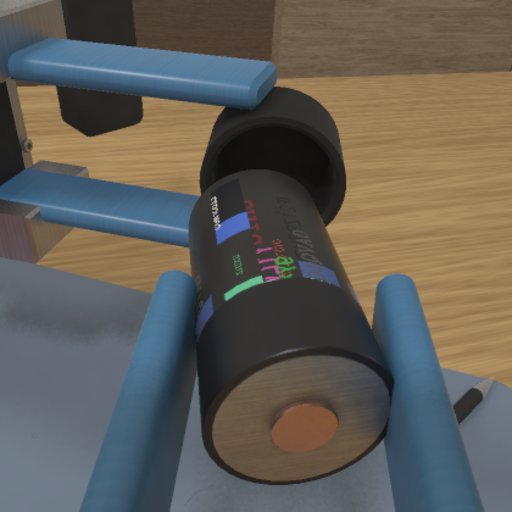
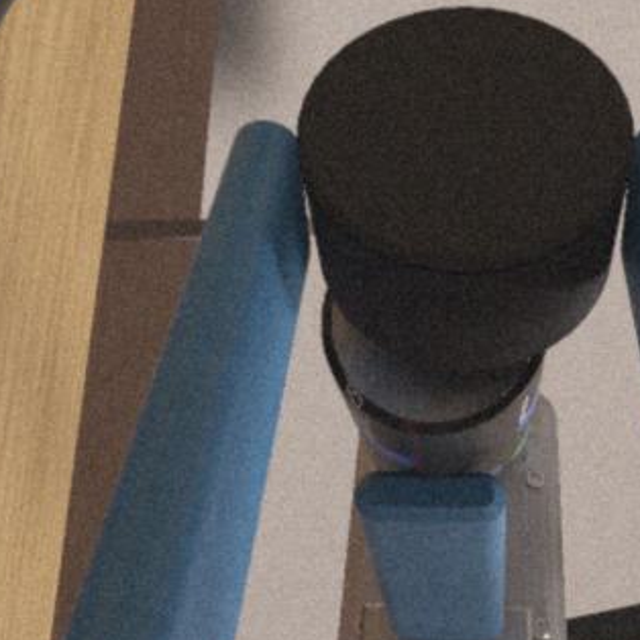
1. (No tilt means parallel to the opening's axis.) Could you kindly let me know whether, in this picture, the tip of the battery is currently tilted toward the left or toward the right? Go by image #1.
The tip is tilted toward the left.

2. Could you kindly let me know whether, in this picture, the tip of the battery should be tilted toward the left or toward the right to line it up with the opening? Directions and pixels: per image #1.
The tip should be tilted toward the right.

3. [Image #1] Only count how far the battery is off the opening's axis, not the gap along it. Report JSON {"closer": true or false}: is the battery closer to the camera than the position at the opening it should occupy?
{"closer": false}

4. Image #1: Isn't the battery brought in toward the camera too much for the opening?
No

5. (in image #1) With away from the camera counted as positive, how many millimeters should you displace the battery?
-4.6 mm

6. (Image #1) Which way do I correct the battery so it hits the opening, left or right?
right

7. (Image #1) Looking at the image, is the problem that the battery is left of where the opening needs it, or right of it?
It's left of it.

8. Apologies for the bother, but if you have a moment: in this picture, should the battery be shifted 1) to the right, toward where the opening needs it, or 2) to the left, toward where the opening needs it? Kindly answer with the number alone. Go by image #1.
1
